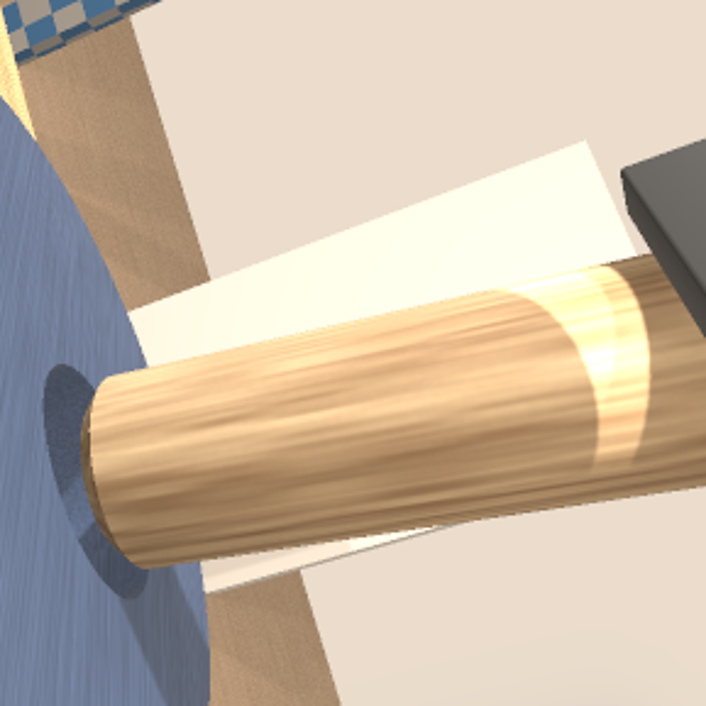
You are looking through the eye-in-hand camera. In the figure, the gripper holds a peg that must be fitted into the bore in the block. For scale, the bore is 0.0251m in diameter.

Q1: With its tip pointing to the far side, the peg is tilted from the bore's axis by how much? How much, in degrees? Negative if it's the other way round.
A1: 5
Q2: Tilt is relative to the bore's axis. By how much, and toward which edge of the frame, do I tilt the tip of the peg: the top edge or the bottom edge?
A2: 7° toward the bottom edge
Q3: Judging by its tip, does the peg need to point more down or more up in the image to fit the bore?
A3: down
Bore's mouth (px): [99, 479]
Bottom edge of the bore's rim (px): [138, 597]
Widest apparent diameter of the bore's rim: 246 px
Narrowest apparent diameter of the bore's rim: 77 px
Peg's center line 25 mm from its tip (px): [355, 428]
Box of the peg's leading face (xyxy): [80, 398, 145, 551]
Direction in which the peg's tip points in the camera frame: [-0.89, 0.22, 0.40]
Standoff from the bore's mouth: 1.4 mm
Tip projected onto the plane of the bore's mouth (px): [103, 478]
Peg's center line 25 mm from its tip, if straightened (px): [350, 397]
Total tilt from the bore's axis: 9°
